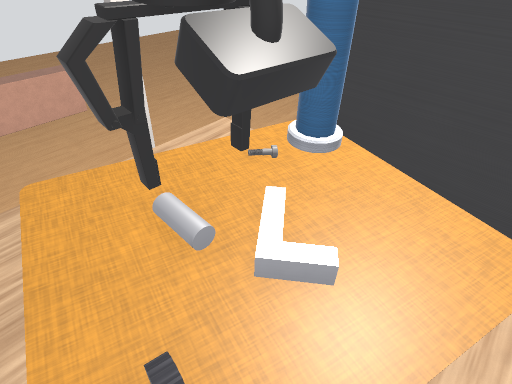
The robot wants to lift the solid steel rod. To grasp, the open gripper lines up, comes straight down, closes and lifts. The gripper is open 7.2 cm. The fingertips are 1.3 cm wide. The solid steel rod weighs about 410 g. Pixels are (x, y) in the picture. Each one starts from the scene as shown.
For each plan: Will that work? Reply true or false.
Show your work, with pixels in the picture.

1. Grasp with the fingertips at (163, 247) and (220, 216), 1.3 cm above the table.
Way in: clear.
The fingers overlap it by 1.7 cm from their tips.
Width at the pads: 2.9 cm
Once gripped, the pads press on it head-on.
Weight: about 410 g
Center of mass: (182, 219), 2.0 cm horizontally from the middle of where it's gripped
The pads can hold that.
Answer: true

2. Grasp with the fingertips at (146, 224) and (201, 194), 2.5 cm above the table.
Way in: clear.
The fingers overlap it by 0.4 cm from their tips.
They meet a corner or a slope.
That's too steep for friction to hold.
Answer: false

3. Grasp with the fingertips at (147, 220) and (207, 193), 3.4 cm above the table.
Way in: clear.
Between the pads: nothing. They close 0.5 cm short of it.
Answer: false
